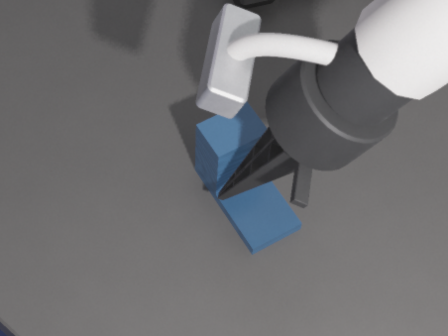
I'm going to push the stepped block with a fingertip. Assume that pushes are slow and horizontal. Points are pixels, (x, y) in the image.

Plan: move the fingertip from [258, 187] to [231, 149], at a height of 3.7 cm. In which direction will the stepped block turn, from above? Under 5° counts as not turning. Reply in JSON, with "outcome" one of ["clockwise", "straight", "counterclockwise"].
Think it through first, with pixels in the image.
In the image, it goes mostly up.
The center of mass is at [236, 163]. Projected to the push's height, it's at [236, 157].
The push's line passes through the center of mass.
Pushing up, through the center of mass, slides it with almost no turn.
Answer: {"outcome": "straight"}
